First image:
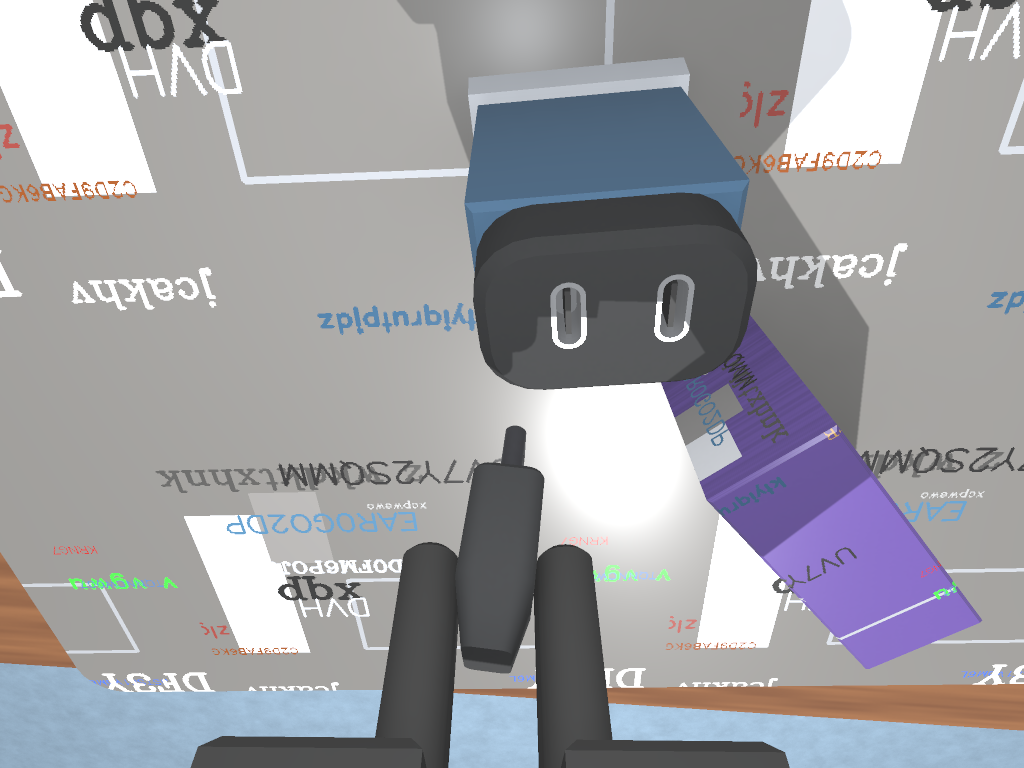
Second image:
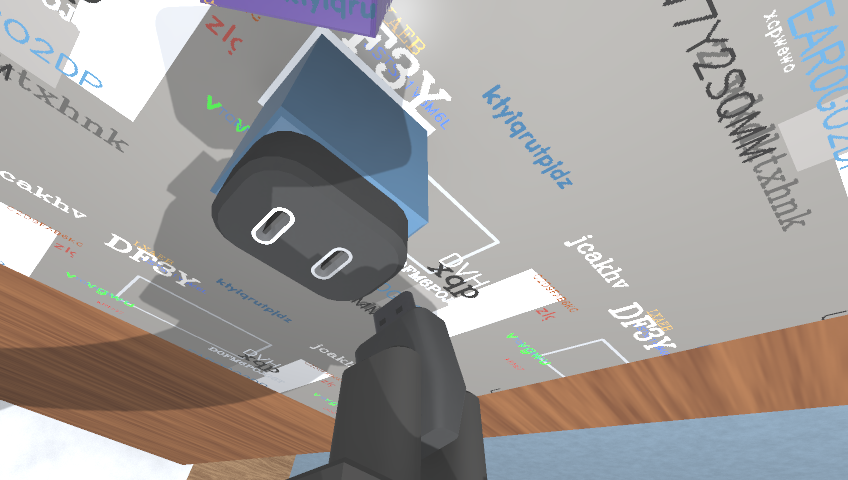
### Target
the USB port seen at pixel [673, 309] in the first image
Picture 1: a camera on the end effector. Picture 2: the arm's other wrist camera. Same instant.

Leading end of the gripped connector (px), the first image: (515, 443)
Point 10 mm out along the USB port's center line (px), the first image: (691, 359)
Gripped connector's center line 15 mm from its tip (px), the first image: (500, 559)
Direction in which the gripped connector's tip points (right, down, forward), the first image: [0.12, -0.78, 0.62]
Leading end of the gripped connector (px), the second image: (392, 304)
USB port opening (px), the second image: (272, 226)
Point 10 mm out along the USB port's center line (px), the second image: (257, 265)
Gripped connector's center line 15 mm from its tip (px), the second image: (408, 379)
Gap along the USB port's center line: 12 mm
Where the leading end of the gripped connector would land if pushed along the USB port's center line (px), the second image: (395, 257)
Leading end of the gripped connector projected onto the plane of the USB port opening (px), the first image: (515, 380)
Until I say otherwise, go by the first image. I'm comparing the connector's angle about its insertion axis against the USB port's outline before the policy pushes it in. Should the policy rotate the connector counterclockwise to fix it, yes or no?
Yes.
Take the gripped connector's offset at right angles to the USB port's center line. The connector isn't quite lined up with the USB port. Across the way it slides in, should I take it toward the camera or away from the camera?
toward
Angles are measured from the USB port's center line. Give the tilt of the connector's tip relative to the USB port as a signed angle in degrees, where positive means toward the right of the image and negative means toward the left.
+9°
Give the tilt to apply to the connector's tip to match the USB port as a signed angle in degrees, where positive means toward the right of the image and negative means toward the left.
-9°
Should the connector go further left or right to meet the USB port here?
right
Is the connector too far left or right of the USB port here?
left
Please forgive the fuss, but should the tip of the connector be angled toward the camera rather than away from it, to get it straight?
No
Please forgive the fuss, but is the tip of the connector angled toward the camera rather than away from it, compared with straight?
Yes
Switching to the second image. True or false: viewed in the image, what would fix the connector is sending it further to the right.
False
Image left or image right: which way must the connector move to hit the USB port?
Image left
